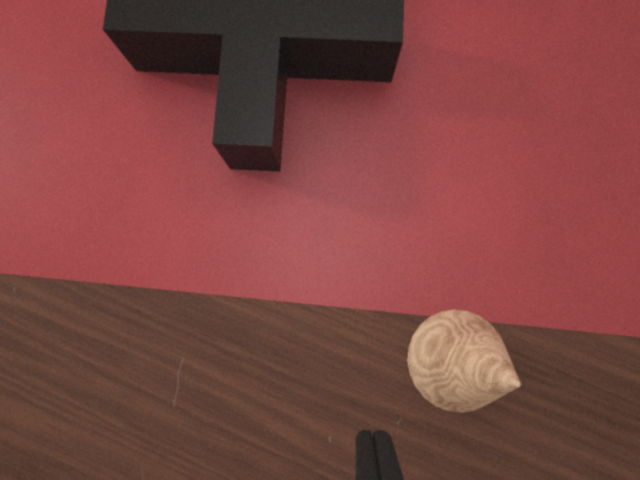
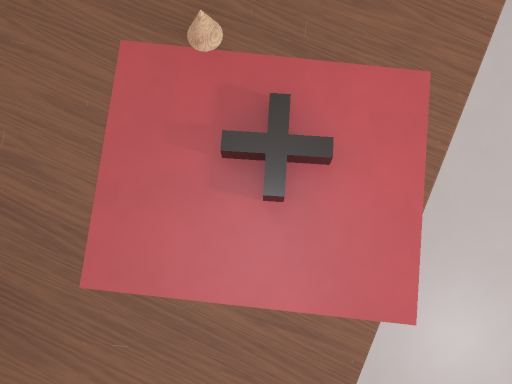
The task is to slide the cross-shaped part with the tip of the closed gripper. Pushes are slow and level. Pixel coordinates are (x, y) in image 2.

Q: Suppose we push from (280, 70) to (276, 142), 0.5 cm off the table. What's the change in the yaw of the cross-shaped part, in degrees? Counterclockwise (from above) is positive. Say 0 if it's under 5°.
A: 0
